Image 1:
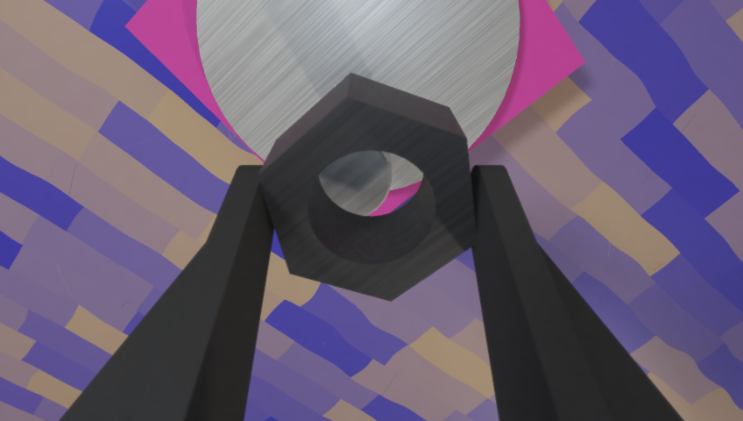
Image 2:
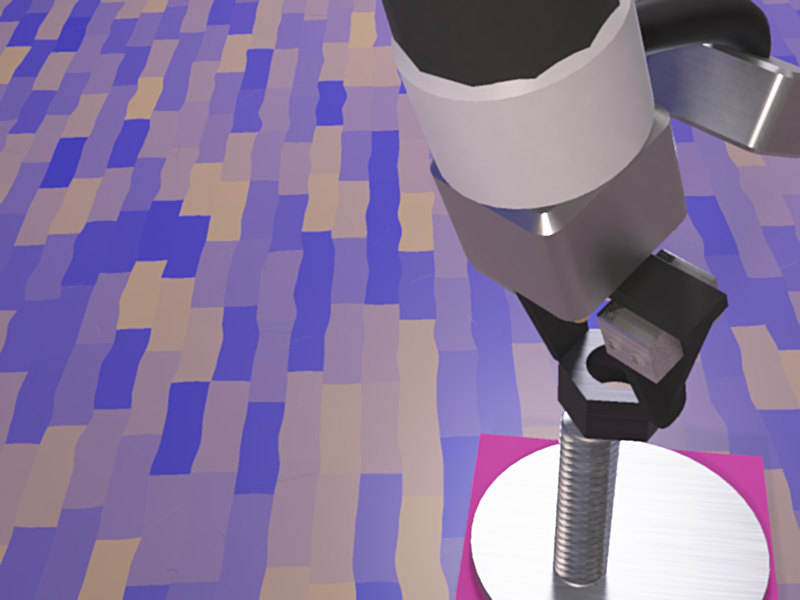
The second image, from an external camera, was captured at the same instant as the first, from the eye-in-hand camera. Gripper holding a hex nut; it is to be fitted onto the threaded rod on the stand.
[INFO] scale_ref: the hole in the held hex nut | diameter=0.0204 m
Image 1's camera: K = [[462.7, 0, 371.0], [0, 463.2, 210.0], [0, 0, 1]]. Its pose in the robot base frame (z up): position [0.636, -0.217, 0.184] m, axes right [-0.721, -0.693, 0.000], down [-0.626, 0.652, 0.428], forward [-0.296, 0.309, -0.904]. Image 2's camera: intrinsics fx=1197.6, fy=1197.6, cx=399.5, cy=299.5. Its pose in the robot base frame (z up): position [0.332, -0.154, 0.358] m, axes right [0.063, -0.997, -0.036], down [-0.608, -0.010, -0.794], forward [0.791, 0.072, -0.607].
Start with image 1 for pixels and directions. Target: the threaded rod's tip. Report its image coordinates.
(345, 180)

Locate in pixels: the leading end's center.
(370, 169)

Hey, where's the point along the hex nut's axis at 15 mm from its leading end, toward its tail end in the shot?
(371, 205)

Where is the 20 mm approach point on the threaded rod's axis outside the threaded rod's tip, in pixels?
(339, 223)

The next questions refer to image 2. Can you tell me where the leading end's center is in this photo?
(616, 404)

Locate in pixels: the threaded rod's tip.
(591, 419)

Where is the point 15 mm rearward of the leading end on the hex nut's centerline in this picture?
(618, 369)

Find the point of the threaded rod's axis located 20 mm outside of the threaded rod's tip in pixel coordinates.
(595, 372)

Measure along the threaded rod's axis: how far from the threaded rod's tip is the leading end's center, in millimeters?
7.1 mm

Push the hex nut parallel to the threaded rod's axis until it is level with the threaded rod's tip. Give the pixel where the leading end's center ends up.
(614, 420)

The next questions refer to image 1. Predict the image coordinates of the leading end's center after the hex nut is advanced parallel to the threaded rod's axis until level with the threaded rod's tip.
(370, 157)

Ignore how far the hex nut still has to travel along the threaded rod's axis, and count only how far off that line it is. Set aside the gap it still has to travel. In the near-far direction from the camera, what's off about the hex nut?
It's too near the camera.

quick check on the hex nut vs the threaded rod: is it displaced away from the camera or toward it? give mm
toward the camera, 5.4 mm

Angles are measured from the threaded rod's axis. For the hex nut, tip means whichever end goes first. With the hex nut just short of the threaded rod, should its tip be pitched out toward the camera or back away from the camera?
Back away from the camera
